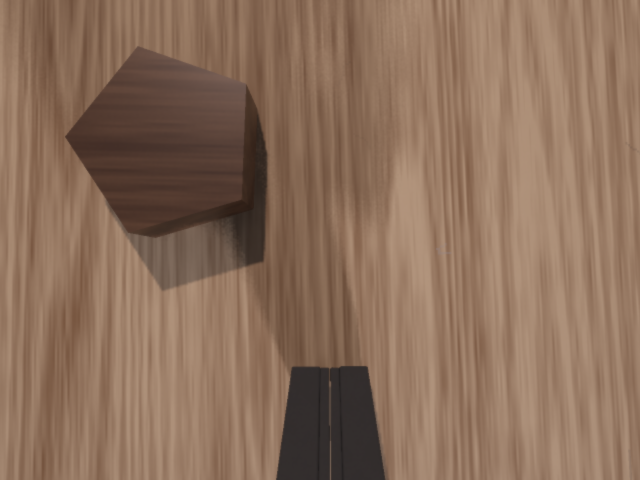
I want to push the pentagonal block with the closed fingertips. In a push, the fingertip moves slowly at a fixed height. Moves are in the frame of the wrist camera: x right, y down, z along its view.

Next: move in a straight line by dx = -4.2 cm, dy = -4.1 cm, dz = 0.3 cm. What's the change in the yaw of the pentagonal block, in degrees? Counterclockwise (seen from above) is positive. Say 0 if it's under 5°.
-20

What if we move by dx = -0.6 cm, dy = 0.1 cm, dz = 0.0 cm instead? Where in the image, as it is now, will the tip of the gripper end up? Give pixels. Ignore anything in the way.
[305, 385]

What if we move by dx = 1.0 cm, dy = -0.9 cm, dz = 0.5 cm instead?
[368, 339]
